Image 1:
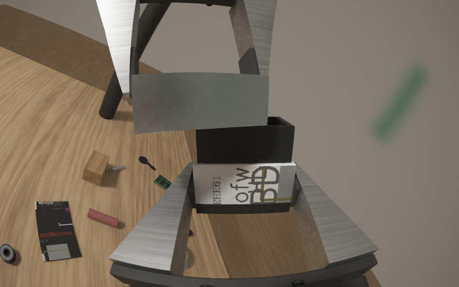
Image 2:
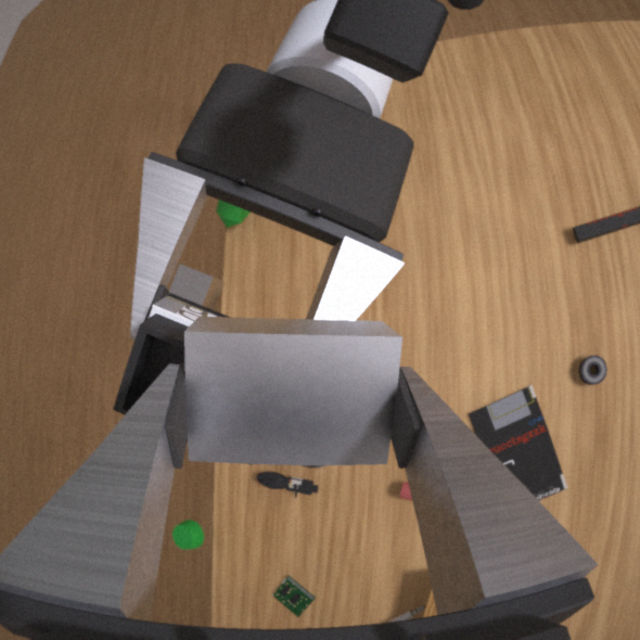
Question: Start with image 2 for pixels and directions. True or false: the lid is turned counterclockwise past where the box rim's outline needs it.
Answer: True
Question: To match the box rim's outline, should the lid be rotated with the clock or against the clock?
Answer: with
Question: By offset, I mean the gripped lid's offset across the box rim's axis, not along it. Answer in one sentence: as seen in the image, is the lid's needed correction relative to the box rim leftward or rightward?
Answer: Its needed correction is leftward.
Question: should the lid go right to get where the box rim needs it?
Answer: no
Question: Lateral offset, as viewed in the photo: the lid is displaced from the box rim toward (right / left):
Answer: Right
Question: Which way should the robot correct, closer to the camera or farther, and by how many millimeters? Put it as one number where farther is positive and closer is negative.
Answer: +14 mm
